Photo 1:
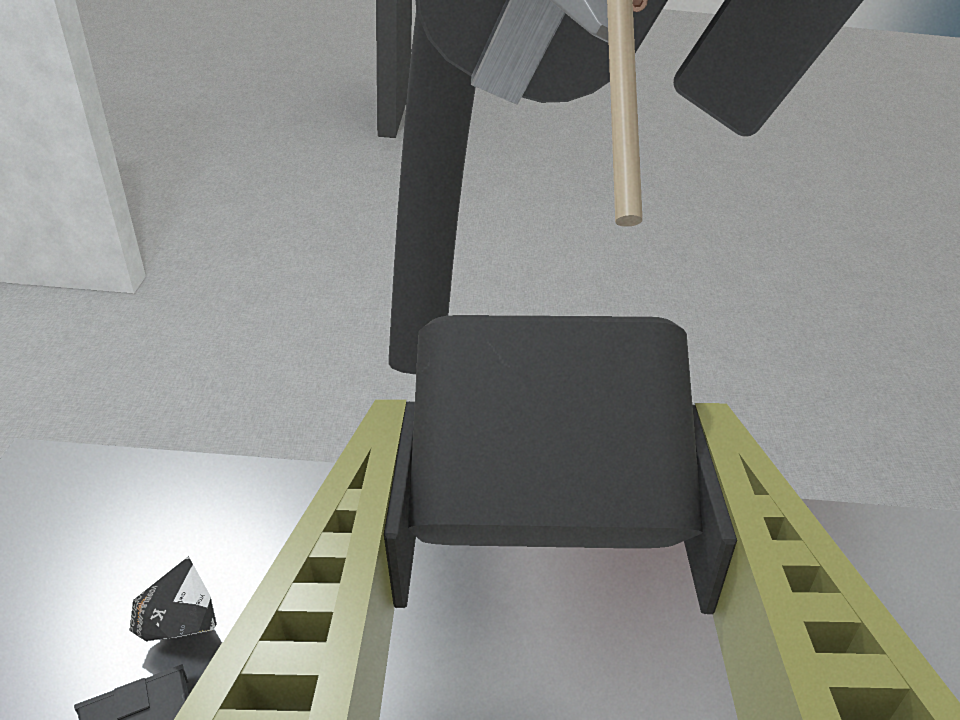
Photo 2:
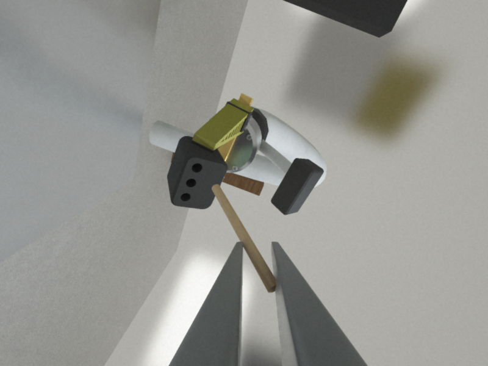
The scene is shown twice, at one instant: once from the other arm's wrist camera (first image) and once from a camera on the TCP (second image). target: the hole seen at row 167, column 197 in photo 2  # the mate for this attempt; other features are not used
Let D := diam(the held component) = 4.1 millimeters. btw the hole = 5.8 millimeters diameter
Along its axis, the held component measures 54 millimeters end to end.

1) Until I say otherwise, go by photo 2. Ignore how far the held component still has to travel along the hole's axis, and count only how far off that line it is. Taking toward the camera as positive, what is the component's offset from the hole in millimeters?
-1.2 mm

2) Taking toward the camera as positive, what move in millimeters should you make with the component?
1.2 mm

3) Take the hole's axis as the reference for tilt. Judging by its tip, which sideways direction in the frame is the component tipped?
Left

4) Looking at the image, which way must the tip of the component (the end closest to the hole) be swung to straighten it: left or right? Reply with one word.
right

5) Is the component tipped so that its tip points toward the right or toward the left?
Its tip points toward the left.

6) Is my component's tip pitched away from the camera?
No.

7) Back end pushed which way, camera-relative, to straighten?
Toward the camera.

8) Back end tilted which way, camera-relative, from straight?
Away from the camera.

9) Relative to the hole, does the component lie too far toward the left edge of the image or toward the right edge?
It lies too far toward the right edge.
